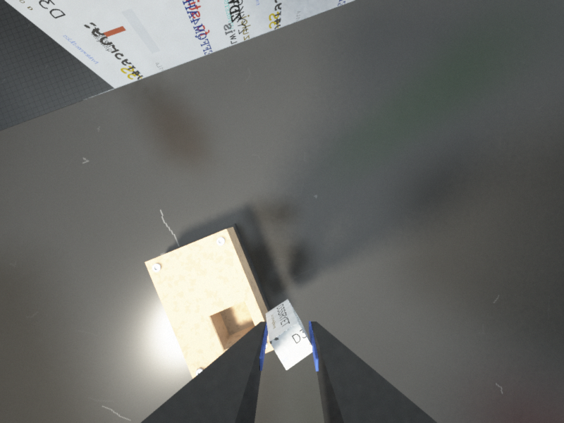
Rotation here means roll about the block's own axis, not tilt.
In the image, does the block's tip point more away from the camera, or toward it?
Away
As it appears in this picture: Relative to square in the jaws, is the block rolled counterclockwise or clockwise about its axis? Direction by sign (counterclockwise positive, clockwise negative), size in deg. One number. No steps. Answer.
+30
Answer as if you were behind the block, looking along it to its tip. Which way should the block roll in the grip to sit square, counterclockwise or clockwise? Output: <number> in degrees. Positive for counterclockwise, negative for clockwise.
-30
